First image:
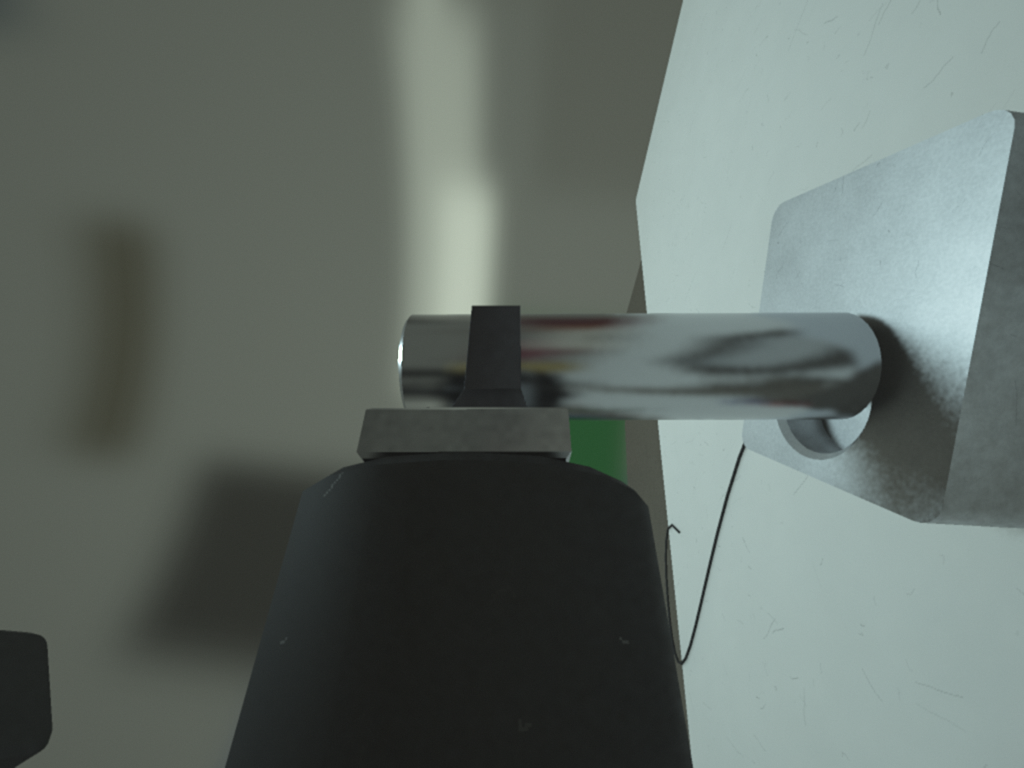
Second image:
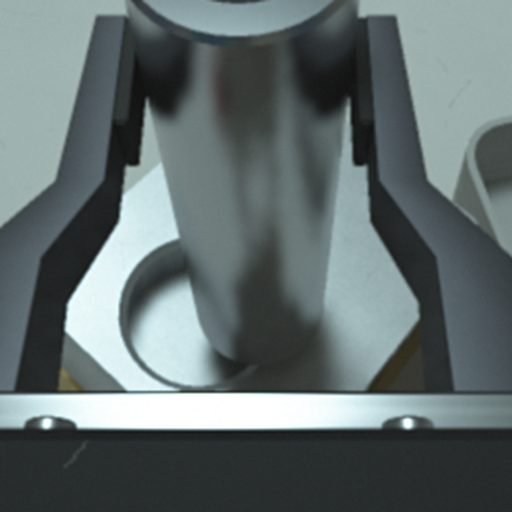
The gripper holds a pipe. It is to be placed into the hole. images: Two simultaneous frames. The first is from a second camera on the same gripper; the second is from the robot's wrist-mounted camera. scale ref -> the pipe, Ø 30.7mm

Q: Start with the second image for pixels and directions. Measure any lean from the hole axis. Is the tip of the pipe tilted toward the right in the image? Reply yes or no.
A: yes
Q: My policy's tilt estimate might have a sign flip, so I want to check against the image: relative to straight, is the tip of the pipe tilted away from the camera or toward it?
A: The tip is tilted away from the camera.
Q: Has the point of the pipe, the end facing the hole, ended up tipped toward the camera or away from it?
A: Away from it
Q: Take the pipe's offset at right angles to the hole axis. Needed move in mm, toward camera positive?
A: 3.8 mm
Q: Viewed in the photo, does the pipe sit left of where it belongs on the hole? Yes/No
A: No
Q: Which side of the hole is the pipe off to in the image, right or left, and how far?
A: Right, 13.7 mm
